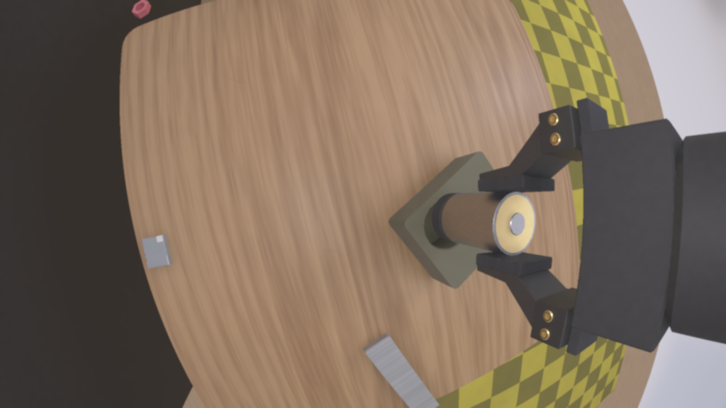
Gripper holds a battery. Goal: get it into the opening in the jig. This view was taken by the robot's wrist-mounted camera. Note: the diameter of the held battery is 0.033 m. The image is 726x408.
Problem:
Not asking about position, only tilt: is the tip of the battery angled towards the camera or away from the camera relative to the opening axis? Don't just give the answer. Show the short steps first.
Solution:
If it were straight, the battery would be seen about 31° from end-on
It's seen about 34° from end-on
Its tail end leans 34 - 31 = 3° away from the camera, so its tip points towards the camera
Answer: towards
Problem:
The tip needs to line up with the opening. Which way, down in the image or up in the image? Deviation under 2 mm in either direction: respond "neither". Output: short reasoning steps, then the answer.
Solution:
Tip at (452, 217), opening at (446, 225)
Gap along the axis ≈ 7.8 mm
Pushed straight in, it lands at (446, 216)
Its miss has a component of 8.6 px up in the image
Scale that way ≈ 1.41 px/mm
Offset = 8.6 / 1.41 = 6.1 mm
Answer: down
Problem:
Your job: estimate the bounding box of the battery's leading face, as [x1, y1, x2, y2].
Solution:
[431, 193, 470, 240]
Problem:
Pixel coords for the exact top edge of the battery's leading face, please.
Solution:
(454, 193)
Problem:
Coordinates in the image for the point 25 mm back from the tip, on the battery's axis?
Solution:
(474, 219)
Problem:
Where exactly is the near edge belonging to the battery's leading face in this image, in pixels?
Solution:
(431, 215)
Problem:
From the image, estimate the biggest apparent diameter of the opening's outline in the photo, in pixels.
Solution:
48
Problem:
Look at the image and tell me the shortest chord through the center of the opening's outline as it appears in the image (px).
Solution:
41
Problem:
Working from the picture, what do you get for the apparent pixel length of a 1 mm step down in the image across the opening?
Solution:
1.4
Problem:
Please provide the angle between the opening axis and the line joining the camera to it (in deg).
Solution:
30
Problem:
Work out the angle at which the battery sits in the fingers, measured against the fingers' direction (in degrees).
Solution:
3
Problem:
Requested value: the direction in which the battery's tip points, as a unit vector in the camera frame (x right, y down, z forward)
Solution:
[-0.28, -0.02, 0.96]
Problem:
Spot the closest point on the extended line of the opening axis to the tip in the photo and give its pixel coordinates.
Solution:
(452, 225)
